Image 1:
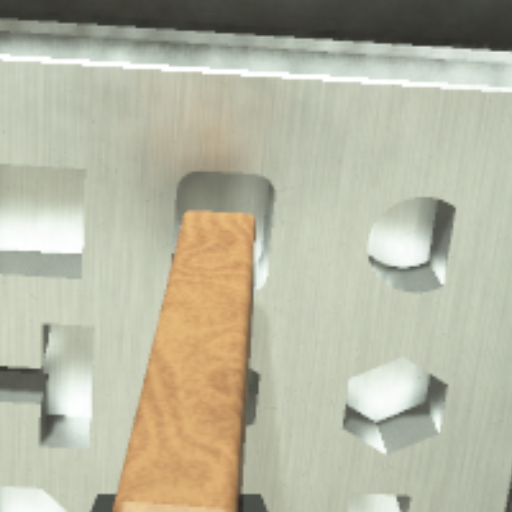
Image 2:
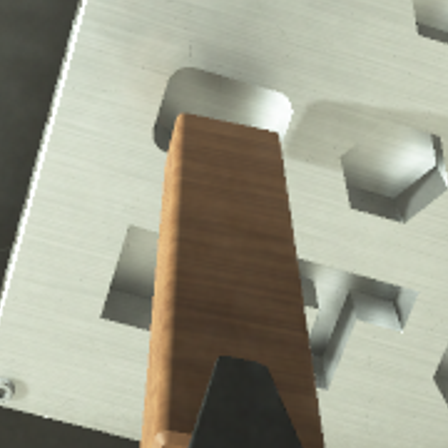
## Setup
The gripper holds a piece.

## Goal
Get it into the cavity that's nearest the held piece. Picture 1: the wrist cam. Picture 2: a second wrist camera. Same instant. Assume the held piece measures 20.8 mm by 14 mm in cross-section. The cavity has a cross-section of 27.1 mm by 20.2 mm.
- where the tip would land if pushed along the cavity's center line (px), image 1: [216, 234]
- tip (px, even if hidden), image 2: [221, 149]
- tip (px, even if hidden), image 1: [219, 258]
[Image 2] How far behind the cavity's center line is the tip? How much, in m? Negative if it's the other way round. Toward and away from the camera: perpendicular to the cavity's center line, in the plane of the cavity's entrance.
0.001
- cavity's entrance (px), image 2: [222, 123]
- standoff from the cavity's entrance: 0.011 m
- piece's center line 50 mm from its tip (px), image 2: [226, 319]
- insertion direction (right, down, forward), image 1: [0.00, -0.30, 0.95]
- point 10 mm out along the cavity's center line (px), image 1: [224, 254]
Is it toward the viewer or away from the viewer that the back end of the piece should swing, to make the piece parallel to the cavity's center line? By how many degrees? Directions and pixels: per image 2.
toward, 6°
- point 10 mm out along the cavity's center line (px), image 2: [221, 141]
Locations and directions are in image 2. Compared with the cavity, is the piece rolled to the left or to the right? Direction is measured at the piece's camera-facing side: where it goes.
left
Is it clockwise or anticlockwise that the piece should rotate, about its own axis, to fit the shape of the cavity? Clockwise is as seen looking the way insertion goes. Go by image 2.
clockwise
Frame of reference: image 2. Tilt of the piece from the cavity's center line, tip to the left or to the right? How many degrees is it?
left, 1°
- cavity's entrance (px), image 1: [222, 233]
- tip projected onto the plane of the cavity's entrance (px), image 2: [222, 128]
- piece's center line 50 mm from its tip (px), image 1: [196, 418]
